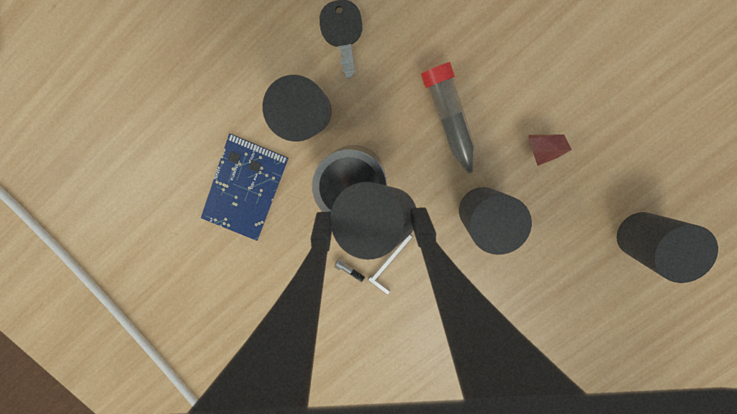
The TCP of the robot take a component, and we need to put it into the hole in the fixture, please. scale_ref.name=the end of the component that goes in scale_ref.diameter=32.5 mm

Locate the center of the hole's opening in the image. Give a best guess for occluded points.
[349, 187]
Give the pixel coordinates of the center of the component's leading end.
[389, 215]
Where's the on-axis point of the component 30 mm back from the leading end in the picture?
[372, 219]
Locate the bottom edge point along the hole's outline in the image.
[349, 217]
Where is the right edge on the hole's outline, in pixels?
[379, 187]
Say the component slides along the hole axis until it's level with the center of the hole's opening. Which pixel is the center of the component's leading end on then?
[389, 213]
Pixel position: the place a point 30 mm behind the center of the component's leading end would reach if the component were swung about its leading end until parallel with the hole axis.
[391, 230]
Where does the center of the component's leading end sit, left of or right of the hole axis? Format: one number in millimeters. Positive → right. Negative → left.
+21.9
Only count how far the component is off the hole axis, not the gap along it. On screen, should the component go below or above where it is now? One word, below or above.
above
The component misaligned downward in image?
Yes
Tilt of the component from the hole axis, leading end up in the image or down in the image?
down
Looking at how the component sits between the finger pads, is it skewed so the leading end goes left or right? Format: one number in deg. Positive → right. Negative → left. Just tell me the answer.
+19
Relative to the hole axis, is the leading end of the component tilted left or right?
right
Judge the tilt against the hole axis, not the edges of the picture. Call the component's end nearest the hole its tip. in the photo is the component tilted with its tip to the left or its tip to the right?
right
